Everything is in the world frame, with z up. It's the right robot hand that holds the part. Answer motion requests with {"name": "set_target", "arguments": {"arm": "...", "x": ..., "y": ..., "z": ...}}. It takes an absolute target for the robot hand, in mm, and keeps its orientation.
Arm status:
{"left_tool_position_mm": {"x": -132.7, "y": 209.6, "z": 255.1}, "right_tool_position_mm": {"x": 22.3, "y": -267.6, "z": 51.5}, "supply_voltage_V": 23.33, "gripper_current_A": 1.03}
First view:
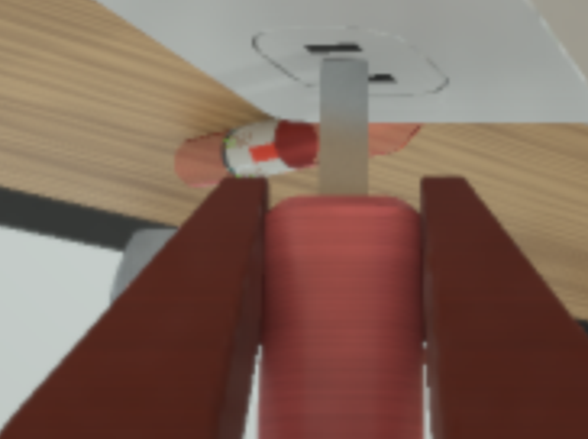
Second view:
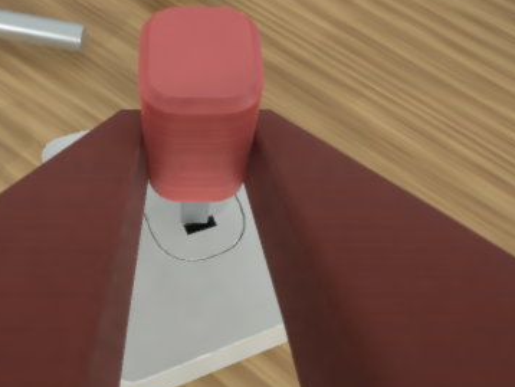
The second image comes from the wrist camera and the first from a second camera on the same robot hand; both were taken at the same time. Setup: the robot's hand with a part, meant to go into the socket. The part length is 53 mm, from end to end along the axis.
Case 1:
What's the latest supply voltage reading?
23.33 V
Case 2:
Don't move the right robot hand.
{"name": "set_target", "arguments": {"arm": "right", "x": 22.3, "y": -267.6, "z": 51.5}}
